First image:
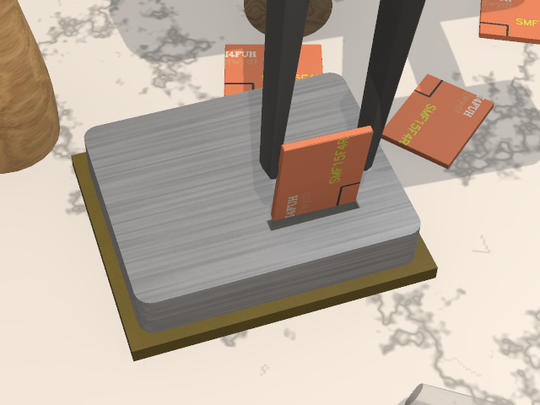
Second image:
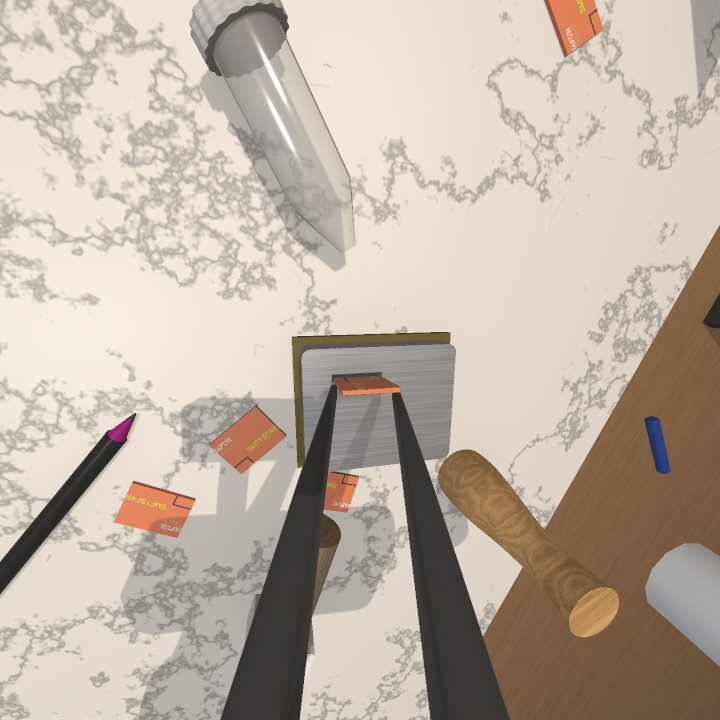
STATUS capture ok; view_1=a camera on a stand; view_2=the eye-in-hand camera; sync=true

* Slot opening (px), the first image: [313, 213]
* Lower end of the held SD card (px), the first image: [313, 208]
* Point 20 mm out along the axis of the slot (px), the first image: [316, 165]
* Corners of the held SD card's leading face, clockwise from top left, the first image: [270, 214], [352, 195], [355, 201], [273, 221]
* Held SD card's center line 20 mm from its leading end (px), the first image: [322, 165]
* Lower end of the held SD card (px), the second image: [357, 379]
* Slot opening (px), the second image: [357, 377]
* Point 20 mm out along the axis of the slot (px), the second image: [366, 389]
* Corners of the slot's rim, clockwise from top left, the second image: [331, 375], [381, 372], [381, 379], [331, 382]
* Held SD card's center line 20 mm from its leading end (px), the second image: [365, 386]
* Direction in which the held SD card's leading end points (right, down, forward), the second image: [-0.19, -0.10, 0.98]
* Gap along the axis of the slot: 1.6 mm
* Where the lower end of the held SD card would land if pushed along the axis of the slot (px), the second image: [356, 378]
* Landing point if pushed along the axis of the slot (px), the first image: [313, 212]
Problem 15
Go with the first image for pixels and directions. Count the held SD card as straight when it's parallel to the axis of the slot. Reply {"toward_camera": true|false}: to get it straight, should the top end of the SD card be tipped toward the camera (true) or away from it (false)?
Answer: {"toward_camera": false}
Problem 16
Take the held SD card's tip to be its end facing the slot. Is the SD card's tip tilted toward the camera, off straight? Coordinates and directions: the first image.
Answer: No.
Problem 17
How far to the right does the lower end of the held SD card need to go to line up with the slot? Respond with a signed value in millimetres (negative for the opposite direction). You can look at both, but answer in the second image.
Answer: +0.2
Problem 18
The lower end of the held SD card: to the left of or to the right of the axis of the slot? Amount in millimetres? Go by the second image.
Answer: 0.2 mm left
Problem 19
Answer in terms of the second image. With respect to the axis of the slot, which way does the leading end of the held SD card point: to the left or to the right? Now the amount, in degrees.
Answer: 1.9 degrees right
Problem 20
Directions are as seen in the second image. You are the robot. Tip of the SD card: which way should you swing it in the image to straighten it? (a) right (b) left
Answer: b
